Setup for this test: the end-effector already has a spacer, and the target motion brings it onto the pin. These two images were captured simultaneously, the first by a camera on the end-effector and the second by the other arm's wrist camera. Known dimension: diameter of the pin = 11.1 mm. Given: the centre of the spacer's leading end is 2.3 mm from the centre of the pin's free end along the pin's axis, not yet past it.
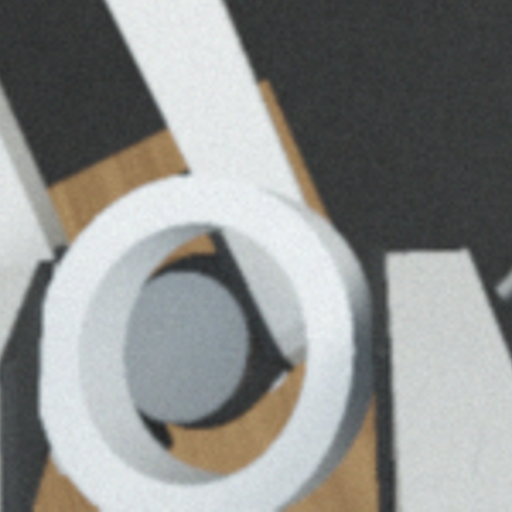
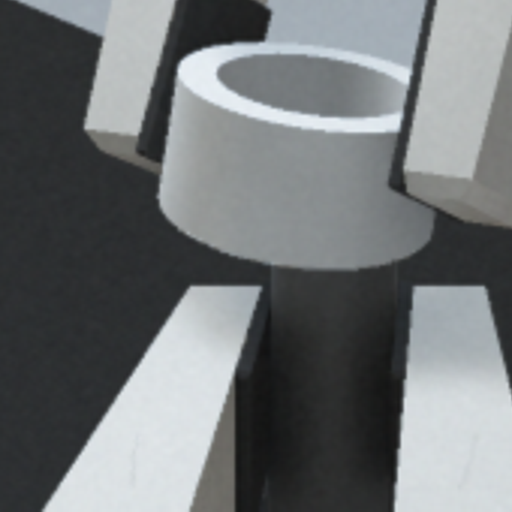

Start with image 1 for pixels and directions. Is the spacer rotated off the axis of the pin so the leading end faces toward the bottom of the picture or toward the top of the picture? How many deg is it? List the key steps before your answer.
Leading end at [230, 348]
10 mm back along its center line: [197, 350]
If it were straight, that would be at [221, 351]
The difference has a component of 1.8 px toward the top of the picture
At about 14.72 px/mm, that's 1.8 / 14.72 = 0.1 mm
Its rear end leans asin(0.1 / 10) = 1° that way, so its leading end points toward the bottom of the picture
So: down, 1°

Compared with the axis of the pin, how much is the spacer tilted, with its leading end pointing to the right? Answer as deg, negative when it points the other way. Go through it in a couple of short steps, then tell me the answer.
Leading end at [230, 348]
10 mm back along its center line: [197, 350]
If it were straight, that would be at [221, 351]
The difference has a component of 24.1 px to the left
At about 13.26 px/mm, that's 24.1 / 13.26 = 1.8 mm
Its rear end leans asin(1.8 / 10) = 10° that way, so its leading end points to the right
So: 10
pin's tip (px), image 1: [179, 346]
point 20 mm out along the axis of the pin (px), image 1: [153, 353]
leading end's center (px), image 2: [296, 212]
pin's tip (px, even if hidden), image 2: [334, 246]
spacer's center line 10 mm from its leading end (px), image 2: [313, 100]
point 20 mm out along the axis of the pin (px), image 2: [337, 12]
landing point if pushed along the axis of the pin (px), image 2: [296, 239]
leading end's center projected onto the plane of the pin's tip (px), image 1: [231, 347]
